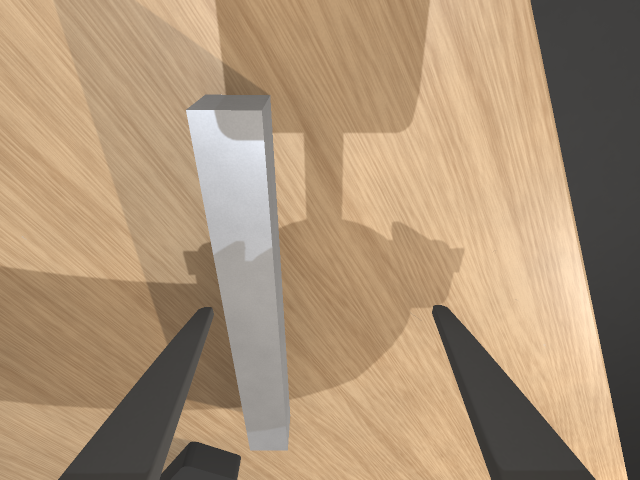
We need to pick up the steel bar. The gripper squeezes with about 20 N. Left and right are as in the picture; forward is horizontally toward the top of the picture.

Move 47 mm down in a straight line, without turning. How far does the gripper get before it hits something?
All the way
